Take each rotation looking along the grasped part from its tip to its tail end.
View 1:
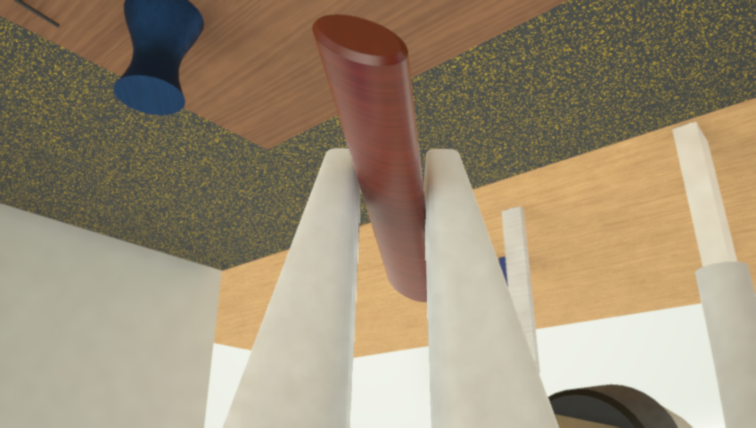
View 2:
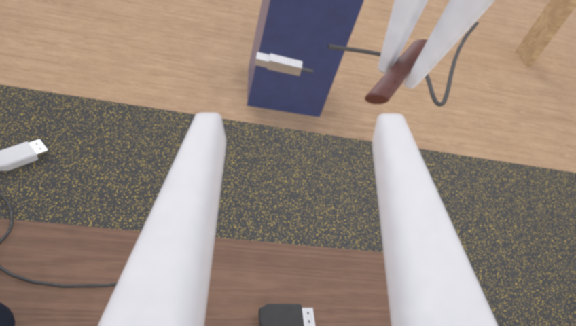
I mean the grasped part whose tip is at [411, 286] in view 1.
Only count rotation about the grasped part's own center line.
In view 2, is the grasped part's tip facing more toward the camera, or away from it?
toward
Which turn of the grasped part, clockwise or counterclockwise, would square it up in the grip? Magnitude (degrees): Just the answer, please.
clockwise, 31 degrees
